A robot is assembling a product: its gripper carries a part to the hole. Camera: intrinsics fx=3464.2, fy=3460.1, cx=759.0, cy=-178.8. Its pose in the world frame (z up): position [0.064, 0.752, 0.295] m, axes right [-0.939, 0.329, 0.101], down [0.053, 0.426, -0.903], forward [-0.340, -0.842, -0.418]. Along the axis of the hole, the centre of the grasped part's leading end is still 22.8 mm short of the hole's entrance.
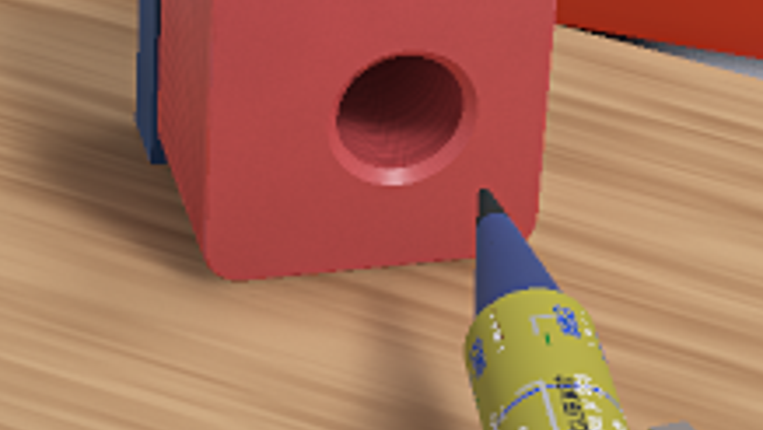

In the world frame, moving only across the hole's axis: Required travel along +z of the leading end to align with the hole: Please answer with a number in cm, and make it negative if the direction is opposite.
0.0

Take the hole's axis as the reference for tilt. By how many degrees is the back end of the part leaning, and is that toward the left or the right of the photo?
5°, toward the left.

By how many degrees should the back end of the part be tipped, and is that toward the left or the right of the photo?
5°, toward the right.

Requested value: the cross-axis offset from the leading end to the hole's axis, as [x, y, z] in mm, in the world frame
[6.6, 0.0, 0.3]

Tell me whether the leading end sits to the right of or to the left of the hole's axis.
right

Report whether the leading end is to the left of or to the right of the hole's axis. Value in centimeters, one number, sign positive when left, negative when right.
-0.6

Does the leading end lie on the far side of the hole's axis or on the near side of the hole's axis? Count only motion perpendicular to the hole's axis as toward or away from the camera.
far side

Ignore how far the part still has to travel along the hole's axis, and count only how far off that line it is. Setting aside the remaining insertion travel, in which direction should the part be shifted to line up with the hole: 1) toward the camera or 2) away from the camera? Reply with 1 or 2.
1

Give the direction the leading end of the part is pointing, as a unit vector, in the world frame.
[-0.11, -0.99, -0.02]

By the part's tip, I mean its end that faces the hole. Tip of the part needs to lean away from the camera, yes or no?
No
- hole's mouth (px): (403, 118)
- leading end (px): (484, 193)
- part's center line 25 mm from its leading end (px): (511, 283)
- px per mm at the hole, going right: 6.6
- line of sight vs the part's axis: 32°
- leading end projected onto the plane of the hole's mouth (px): (445, 116)
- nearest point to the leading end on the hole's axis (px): (440, 195)
